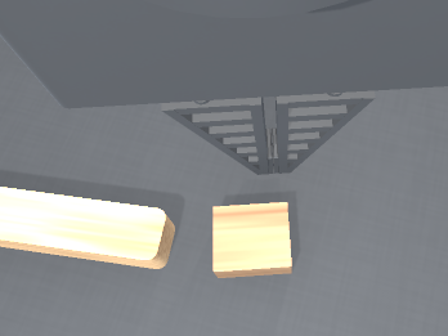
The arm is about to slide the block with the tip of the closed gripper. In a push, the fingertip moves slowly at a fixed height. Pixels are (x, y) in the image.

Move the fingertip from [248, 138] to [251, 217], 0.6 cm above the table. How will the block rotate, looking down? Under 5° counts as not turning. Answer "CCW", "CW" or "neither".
neither
